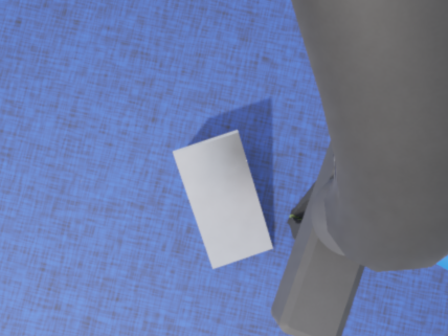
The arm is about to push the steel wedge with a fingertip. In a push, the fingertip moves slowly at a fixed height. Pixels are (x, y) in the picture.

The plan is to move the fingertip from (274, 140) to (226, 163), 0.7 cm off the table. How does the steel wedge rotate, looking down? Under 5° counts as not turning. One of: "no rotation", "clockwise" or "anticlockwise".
anticlockwise
